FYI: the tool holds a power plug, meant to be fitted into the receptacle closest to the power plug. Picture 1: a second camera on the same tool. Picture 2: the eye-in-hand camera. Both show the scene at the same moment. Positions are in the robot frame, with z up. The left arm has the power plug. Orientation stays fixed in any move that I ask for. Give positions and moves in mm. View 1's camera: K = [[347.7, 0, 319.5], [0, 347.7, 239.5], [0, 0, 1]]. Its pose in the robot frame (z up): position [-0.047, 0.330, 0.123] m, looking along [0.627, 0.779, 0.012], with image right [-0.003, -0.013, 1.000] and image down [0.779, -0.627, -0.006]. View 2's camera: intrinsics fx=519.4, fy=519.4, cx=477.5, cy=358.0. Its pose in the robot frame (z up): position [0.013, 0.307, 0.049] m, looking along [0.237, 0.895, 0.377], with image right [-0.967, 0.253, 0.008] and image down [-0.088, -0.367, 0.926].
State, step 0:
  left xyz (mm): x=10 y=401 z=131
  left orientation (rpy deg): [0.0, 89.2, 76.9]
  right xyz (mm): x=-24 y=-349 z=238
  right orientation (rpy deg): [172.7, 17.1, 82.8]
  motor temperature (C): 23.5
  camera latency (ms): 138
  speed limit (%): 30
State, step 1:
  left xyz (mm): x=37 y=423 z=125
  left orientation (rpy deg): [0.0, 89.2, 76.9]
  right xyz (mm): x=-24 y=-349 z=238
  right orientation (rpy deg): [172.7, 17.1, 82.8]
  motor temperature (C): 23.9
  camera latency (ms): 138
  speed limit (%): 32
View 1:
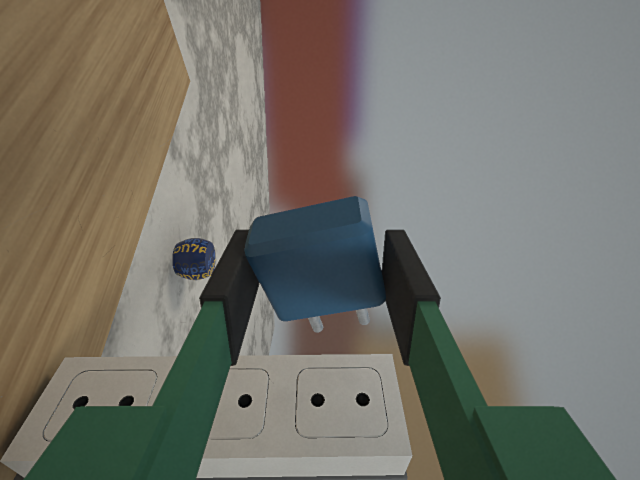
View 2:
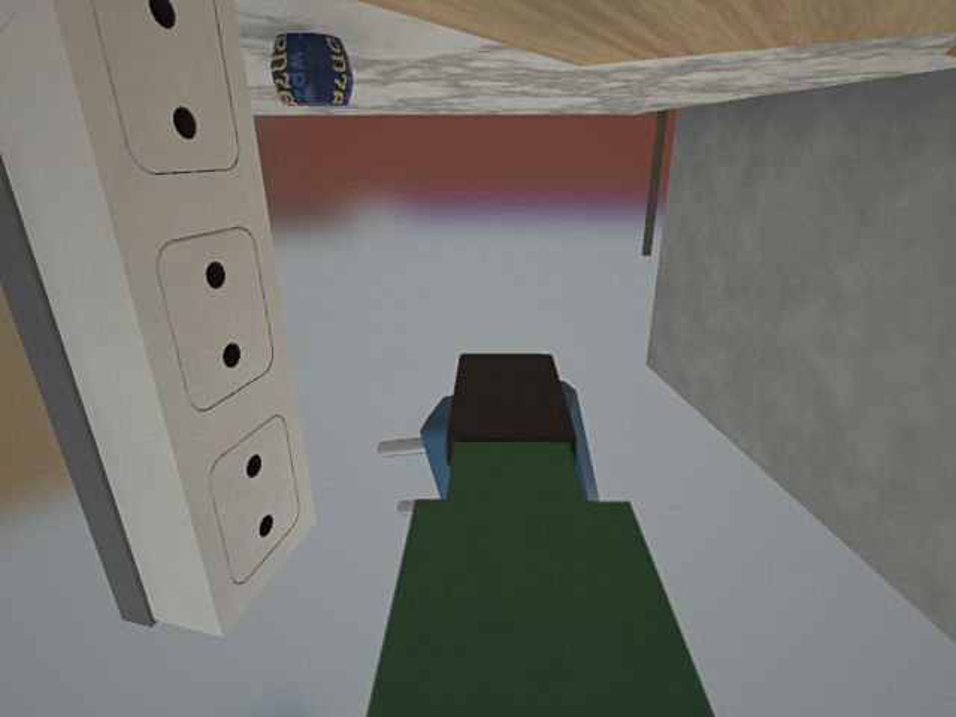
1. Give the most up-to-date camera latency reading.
138 ms

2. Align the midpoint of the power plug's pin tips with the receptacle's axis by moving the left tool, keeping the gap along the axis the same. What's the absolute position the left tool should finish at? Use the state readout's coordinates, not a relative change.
x=37 y=408 z=125

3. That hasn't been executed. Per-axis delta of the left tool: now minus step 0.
x=27 y=22 z=-6
